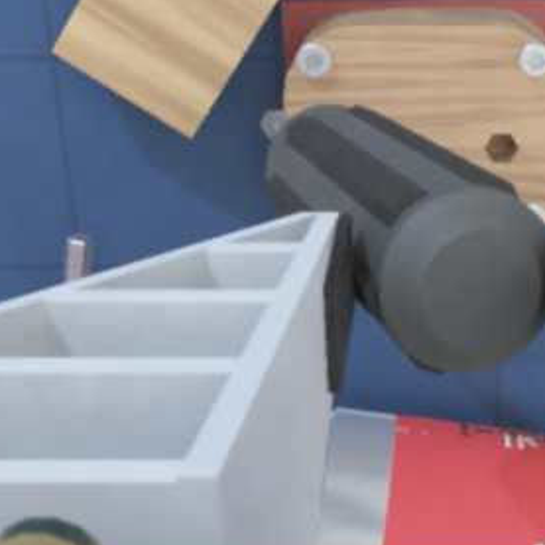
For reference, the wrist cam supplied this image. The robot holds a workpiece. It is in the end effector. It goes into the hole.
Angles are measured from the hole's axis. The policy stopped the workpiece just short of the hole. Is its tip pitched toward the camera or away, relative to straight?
Its tip is pitched away from the camera.

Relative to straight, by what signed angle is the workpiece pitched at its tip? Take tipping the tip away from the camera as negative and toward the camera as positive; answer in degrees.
-11°

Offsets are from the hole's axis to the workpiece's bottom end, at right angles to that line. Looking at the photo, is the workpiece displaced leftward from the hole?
Yes

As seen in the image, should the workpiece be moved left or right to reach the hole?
Right

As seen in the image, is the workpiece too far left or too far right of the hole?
Too far left

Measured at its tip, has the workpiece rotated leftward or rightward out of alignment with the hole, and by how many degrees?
Leftward, 16°

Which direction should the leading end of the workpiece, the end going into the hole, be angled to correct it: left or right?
right
